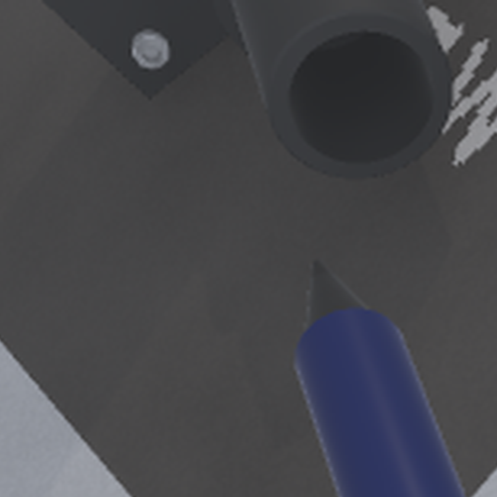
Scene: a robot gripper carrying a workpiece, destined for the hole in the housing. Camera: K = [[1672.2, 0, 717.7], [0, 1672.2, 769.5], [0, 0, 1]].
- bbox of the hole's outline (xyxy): [288, 31, 434, 162]
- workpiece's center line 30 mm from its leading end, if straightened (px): [388, 486]
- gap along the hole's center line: 27.7 mm
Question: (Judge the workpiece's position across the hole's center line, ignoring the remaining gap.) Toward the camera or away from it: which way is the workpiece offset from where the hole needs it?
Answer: Toward
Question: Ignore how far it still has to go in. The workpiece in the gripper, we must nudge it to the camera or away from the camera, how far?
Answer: Away from the camera, 3.8 mm.
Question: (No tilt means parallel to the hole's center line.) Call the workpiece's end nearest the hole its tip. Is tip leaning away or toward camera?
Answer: away
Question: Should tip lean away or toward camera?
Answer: toward
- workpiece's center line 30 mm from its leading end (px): [394, 476]
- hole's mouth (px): [362, 99]
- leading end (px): [317, 264]
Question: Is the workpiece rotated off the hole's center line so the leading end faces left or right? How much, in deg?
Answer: left, 1°
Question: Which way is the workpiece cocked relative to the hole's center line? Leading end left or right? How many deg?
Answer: left, 1°
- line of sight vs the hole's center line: 35°
